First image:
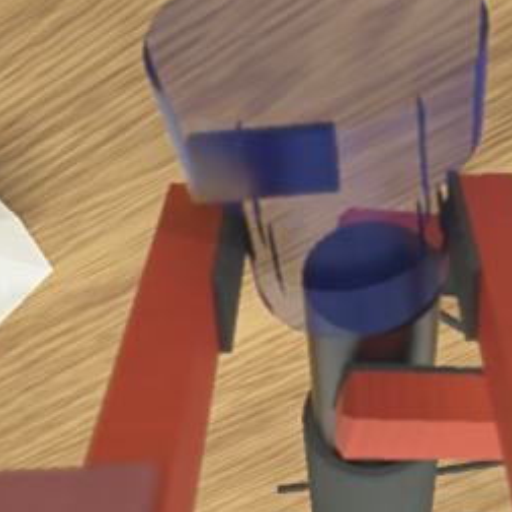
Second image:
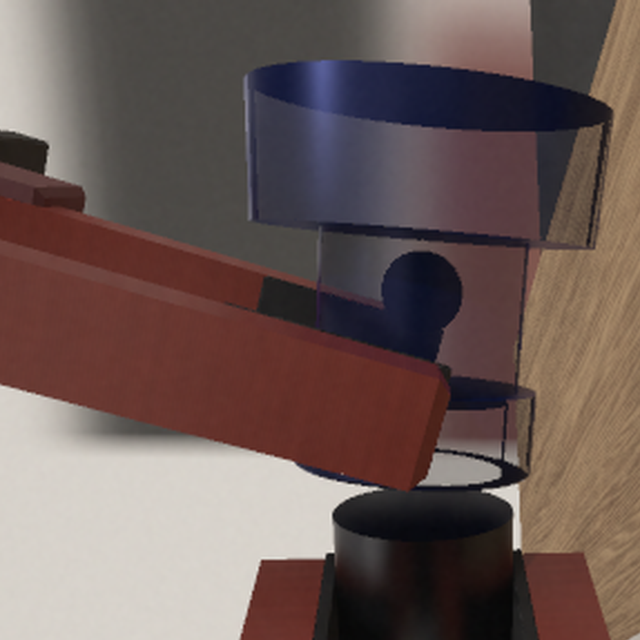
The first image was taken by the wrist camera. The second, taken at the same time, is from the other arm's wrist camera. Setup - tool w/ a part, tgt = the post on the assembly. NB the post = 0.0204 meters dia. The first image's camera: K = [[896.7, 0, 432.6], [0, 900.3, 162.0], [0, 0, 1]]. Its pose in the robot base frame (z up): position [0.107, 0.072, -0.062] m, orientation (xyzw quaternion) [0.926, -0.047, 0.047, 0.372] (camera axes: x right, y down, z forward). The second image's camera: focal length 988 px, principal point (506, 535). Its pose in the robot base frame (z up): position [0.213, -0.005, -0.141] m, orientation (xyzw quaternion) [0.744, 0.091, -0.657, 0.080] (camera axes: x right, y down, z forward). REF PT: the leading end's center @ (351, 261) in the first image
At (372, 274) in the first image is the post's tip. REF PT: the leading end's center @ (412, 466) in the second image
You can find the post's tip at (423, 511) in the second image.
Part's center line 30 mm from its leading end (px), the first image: (326, 87)
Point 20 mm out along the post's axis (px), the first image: (373, 177)
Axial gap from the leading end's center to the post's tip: 4.4 mm
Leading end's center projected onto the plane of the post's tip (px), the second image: (413, 503)
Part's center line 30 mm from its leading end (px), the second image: (427, 190)
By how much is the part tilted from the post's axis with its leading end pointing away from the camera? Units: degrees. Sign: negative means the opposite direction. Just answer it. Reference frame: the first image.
-4
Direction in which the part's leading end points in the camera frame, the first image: [0.04, 0.75, 0.66]
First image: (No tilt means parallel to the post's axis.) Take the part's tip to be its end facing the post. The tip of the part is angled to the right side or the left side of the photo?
It is angled to the right side.
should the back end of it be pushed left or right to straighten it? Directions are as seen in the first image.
right
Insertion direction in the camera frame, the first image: [-0.05, 0.70, 0.71]
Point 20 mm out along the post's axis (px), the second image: (419, 332)
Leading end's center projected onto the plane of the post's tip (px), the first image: (351, 281)
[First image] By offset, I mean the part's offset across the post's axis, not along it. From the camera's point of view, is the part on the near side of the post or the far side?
The near side.
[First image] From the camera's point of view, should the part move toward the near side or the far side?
Toward the far side.
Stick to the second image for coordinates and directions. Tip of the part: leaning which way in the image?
Left
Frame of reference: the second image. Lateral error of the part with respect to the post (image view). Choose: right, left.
Left
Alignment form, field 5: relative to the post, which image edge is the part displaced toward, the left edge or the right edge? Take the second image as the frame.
Left edge
